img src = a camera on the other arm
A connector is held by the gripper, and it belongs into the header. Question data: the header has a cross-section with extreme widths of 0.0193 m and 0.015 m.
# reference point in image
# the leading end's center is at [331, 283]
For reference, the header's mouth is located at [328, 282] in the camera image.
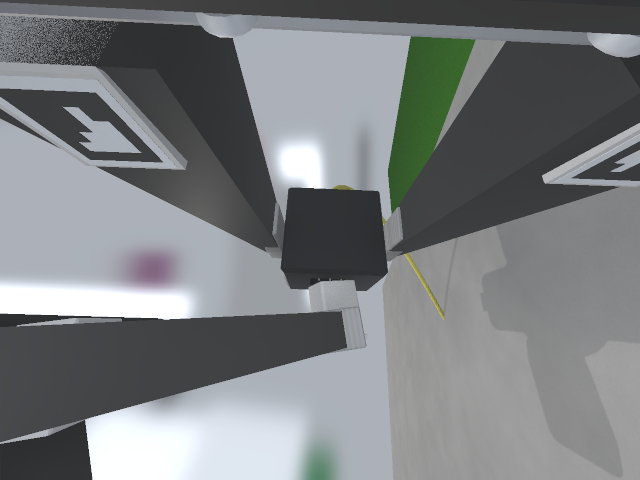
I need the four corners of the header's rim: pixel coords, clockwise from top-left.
[309, 278], [349, 279], [345, 285], [310, 284]
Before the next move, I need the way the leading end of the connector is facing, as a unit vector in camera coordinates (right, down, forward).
[-0.13, -0.93, 0.35]
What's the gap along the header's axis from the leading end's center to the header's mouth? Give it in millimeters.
2.4 mm
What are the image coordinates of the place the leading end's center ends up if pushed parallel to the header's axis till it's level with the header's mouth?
[331, 278]
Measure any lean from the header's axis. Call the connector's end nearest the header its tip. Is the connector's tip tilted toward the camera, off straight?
Yes.
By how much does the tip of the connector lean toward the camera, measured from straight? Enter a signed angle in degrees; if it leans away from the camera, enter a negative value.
3.8°
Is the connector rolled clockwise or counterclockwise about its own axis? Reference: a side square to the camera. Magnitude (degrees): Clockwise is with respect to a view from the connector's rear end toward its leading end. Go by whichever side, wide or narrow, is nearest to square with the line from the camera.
30.9 deg clockwise
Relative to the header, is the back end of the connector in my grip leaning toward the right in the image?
Yes
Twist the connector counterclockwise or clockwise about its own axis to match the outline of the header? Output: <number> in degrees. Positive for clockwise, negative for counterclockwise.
-24.5
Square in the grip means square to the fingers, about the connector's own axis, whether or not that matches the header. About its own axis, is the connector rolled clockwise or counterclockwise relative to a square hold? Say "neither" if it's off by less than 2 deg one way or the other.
Clockwise
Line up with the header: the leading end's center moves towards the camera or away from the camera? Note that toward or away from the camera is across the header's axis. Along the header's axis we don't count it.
Away
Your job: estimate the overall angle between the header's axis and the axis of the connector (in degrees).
9.4
